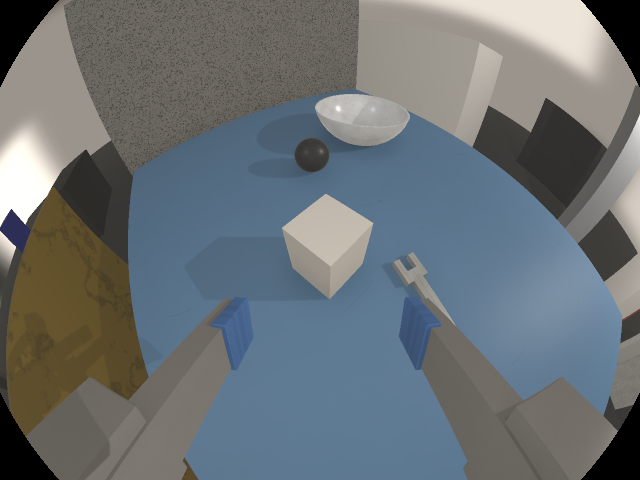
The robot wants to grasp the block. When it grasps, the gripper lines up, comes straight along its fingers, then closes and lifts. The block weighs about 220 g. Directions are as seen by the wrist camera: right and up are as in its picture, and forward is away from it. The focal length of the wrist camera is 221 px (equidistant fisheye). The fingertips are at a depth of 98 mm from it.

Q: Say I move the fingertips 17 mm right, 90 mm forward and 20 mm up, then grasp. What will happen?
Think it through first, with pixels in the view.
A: Open fingertips: (301, 260) and (384, 259)
Their height above the table: 61 mm
Way in: clear.
The fingers overlap it by 19 mm from their tips.
They meet a corner or a slope.
That's too steep for friction to hold.
Answer: It slips out as the fingers close.
